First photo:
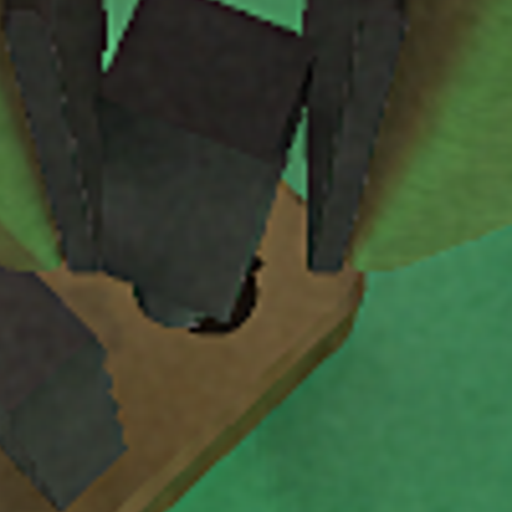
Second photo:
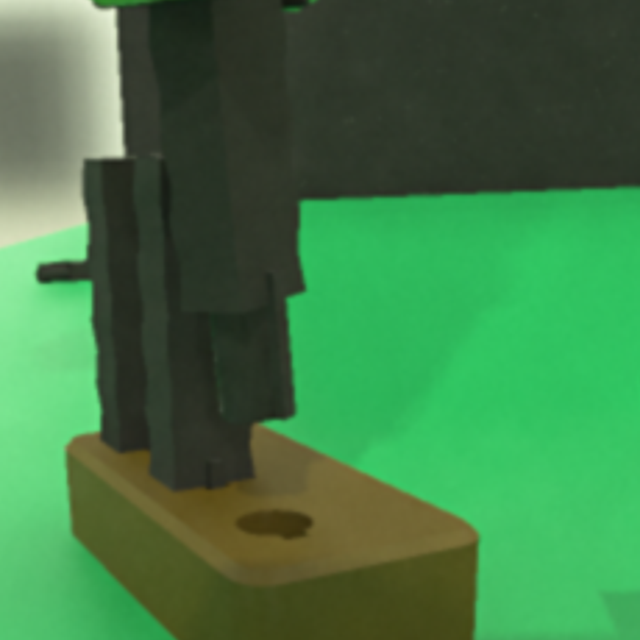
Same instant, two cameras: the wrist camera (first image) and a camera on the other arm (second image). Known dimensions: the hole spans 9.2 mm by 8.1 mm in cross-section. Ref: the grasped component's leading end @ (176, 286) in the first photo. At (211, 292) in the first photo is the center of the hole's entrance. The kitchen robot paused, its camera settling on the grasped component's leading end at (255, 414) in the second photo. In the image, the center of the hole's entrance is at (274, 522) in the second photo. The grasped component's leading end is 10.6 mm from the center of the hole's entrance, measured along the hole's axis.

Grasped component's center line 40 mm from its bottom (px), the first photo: (200, 119)
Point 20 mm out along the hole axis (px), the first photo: (212, 215)
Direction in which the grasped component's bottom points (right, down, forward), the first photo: [-0.05, 0.28, 0.96]
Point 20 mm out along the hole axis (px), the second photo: (270, 329)
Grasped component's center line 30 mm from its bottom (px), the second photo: (225, 106)
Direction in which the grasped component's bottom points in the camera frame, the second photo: [0.12, 0.93, 0.34]
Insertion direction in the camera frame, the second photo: [0.05, 0.95, 0.32]
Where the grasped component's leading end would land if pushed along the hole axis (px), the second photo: (257, 511)
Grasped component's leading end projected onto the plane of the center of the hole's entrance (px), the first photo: (178, 321)
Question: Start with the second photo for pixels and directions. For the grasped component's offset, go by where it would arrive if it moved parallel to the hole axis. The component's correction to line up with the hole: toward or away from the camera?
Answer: Toward
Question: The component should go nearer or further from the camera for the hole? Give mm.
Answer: Nearer, 3.6 mm.
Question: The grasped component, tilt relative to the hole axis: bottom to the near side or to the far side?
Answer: Far side
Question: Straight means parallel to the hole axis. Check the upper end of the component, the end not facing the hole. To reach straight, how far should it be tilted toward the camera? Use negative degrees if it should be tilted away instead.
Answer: -1.9°
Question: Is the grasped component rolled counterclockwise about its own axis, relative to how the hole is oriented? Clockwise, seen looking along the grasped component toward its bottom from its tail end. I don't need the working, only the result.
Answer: Yes
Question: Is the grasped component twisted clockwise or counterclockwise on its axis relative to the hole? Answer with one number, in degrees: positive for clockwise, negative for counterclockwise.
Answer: -24.5
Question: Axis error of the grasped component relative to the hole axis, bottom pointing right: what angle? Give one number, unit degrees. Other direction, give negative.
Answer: 4.1
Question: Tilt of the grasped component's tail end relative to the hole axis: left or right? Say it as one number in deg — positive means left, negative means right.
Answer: 4.1
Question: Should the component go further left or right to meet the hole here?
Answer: right
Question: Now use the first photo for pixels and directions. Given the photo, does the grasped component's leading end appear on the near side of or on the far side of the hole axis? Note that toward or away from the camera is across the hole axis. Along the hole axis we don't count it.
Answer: Near side
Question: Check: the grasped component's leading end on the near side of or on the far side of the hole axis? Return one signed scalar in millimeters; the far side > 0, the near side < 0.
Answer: -2.6
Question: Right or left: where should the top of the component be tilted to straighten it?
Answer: left
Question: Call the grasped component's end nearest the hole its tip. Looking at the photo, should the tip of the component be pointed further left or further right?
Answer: It should be pointed further right.
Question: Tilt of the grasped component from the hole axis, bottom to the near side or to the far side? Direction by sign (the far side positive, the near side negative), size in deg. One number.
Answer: 3.5
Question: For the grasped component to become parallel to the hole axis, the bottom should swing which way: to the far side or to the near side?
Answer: Near side
